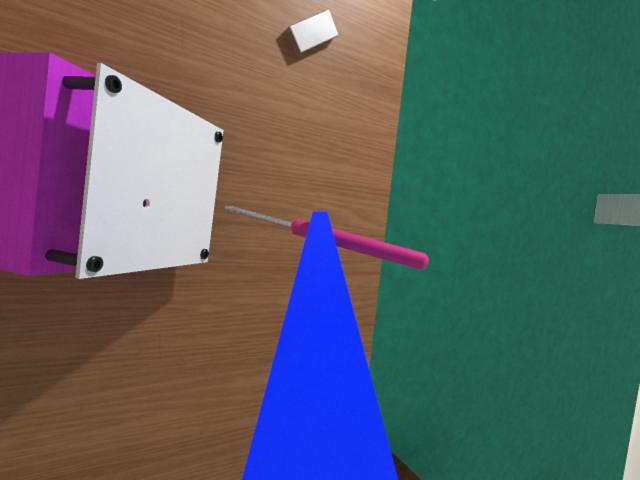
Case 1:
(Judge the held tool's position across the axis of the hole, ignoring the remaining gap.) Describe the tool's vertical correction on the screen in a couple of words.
Move it down
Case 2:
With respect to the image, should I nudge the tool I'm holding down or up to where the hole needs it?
down
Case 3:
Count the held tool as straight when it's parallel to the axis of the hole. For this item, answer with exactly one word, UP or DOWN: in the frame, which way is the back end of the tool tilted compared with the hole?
DOWN
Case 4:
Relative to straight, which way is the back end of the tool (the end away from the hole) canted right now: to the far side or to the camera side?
Far side
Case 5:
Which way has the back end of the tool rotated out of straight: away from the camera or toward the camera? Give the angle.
Away from the camera, 3.4°
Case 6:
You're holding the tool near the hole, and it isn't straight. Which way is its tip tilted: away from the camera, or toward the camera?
toward
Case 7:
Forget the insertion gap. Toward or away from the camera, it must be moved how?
Toward the camera
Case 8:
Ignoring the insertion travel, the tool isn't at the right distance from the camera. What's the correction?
Bring it closer to the camera.
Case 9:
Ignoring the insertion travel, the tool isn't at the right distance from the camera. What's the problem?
It's too far from the camera.
